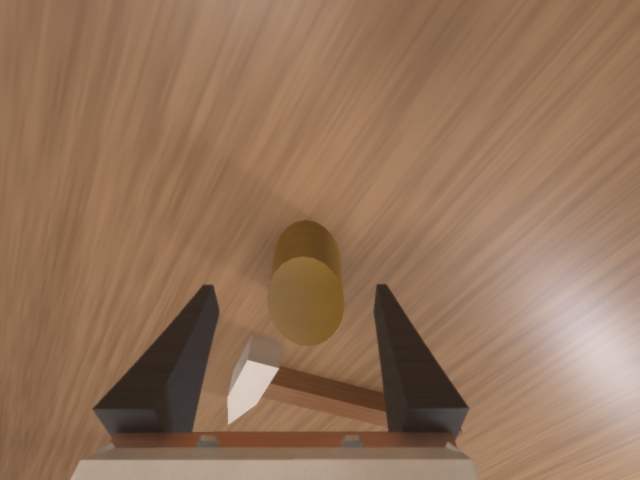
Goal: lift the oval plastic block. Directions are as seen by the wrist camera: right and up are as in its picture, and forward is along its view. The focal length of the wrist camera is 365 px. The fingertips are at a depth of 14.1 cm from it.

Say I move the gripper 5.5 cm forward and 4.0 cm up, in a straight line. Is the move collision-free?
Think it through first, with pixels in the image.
Path of the gripper's tip: (295, 297) to (302, 207)
Height above the table: 7.9 cm to 1.1 cm
Nothing is in the way.
Answer: Yes
